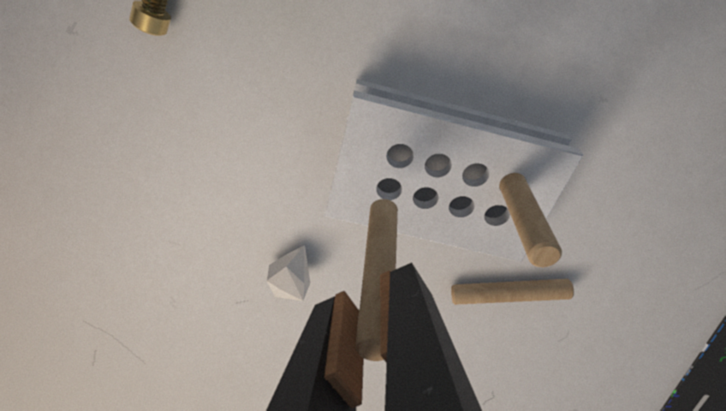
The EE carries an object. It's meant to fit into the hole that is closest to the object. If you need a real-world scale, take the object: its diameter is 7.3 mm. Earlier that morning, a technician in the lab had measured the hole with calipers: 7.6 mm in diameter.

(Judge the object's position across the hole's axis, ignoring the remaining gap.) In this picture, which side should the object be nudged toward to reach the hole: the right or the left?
It should be nudged toward the right.
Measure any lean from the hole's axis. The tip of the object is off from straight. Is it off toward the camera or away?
toward
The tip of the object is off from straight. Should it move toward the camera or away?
away
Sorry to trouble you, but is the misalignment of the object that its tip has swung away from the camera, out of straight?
No
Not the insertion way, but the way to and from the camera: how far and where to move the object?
2 mm farther from the camera
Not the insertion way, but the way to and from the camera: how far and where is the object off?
2 mm too close to the camera
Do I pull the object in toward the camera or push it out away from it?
Push it out away from the camera, 2 mm.
